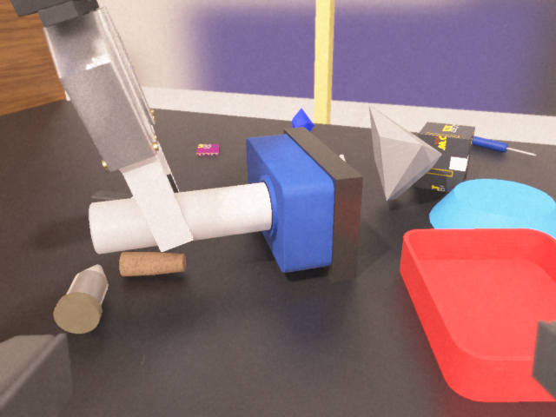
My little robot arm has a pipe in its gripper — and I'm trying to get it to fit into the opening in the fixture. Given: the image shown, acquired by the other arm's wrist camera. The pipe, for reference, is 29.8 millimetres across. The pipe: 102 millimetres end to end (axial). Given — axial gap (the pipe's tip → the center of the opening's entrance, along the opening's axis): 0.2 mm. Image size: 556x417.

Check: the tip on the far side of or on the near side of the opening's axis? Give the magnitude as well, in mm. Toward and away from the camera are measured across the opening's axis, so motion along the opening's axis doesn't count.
Can't tell exactly from this view: somewhere between 7.0 mm to the near side and 6.0 mm to the far side. A closer look or another angle would help.
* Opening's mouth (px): (265, 206)
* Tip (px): (265, 206)
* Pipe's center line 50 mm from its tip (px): (185, 216)
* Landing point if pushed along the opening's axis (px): (265, 206)
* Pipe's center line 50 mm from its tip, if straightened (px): (185, 216)
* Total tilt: 0.1°
